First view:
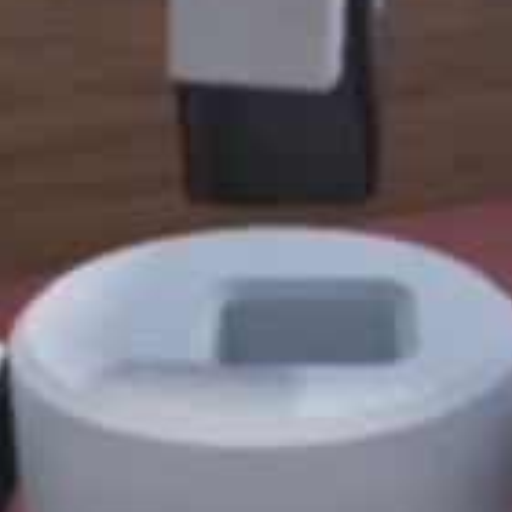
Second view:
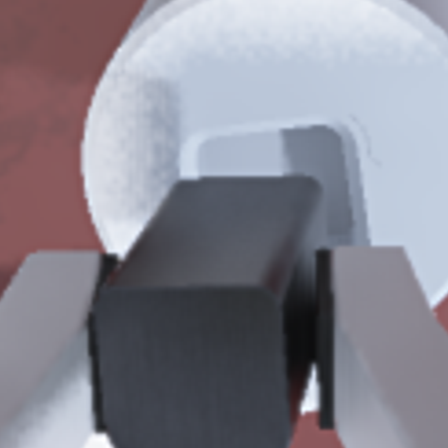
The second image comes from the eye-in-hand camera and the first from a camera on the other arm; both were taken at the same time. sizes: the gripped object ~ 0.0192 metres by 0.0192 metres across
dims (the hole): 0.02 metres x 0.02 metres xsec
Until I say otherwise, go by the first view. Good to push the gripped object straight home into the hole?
Not yet. Tilt the gripped object's back end 3° right and 5° farther from the camera, pivoting on its tip. Twist it 4° counterclockwise, as seen from its back end. Move the gripped object 2 mm right and 2 mm farther from the camera. Then push it straight in.
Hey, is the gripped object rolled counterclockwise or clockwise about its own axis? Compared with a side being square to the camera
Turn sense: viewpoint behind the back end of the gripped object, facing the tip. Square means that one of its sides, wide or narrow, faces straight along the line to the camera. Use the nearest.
clockwise
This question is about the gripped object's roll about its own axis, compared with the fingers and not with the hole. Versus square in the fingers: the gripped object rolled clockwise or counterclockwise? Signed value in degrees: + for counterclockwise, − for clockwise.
4
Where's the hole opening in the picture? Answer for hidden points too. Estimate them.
(306, 318)
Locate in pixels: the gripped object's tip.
(288, 169)
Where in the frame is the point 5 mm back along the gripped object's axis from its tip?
(285, 124)
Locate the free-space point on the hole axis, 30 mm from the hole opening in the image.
(303, 46)
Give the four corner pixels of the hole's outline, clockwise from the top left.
(221, 284), (395, 283), (401, 357), (205, 357)
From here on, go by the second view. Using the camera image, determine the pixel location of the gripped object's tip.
(251, 249)
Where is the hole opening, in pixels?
(275, 205)
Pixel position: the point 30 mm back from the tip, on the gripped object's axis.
(198, 361)
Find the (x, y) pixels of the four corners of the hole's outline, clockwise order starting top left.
(190, 144), (339, 127), (358, 264), (213, 281)
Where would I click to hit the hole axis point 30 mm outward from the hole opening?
(259, 306)
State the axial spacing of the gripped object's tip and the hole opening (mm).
17 mm
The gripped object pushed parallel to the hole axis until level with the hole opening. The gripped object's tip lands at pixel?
(261, 196)
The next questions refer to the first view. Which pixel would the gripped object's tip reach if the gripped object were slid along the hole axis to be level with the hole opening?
(290, 324)
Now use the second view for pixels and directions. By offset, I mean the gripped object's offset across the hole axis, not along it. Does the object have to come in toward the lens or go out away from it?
out
